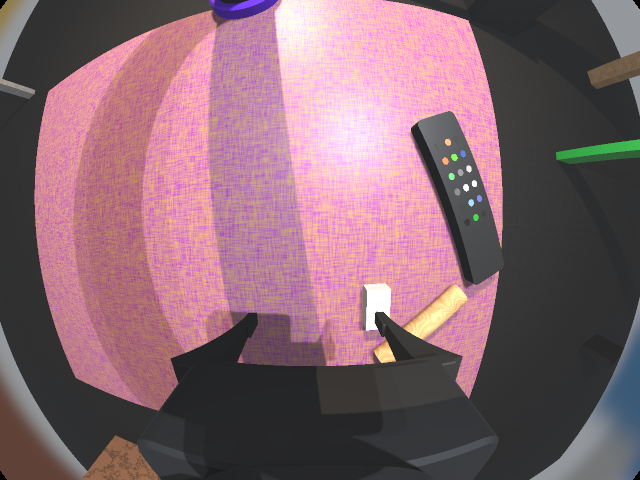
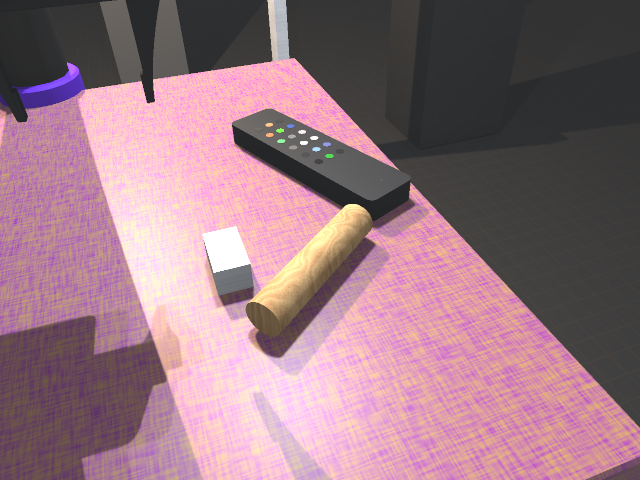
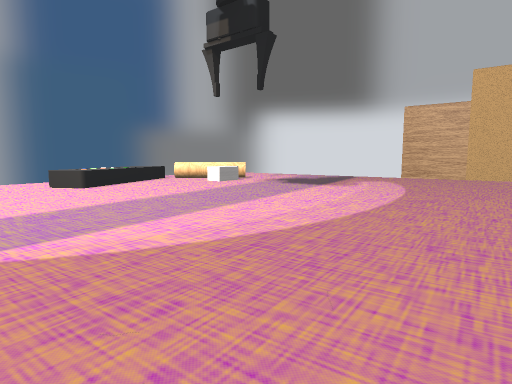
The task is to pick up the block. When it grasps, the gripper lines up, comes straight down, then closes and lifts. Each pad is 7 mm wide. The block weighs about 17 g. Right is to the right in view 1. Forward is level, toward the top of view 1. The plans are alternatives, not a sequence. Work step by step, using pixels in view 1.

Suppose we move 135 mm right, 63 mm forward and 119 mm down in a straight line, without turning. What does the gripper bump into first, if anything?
Path of the gripper's tip: [316, 318] to [442, 207]
Height above the table: 109 mm to -9 mm
After 146 mm, a finger hits the remote at [456, 219].
Answer: The remote

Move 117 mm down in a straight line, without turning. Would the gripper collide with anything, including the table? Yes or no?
Path of the gripper's tip: [316, 318] to [315, 267]
Height above the table: 109 mm to -7 mm
After 111 mm, a finger hits the table at [349, 265].
Answer: Yes

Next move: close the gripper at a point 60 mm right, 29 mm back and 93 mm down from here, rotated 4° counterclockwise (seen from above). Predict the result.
Open fingertips: [345, 305] and [410, 298]
Their height above the table: 17 mm
Way in: clear.
The fingers overlap it by 3 mm from their tips.
Width at the pads: 22 mm
Once gripped, the pads press on it head-on.
Weight: about 17 g
Center of mass: [376, 306], 7 mm horizontally from the middle of where it's gripped
The pads can hold that.
Answer: It's held firmly, and lifts cleanly.

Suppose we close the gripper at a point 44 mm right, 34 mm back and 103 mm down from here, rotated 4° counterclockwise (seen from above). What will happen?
Open fingertips: [328, 306] and [391, 300]
Their height above the table: 7 mm
Way in: clear.
The fingers overlap it by 13 mm from their tips.
Width at the pads: 23 mm
Once gripped, the pads press on it about 5° from head-on.
Weight: about 17 g
Center of mass: [376, 306], 3 mm horizontally from the middle of where it's gripped
The pads can hold that.
Answer: It's held firmly, and lifts cleanly.

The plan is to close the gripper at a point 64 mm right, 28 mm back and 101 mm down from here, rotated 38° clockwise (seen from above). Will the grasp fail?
Open fingertips: [356, 279] and [402, 314]
Their height above the table: 8 mm
Way in: clear.
The fingers overlap it by 12 mm from their tips.
Width at the pads: 30 mm
Once gripped, the pads press on it about 15° from head-on.
Weight: about 17 g
Center of mass: [376, 306], 12 mm horizontally from the middle of where it's gripped
The pads can hold that.
Answer: No.
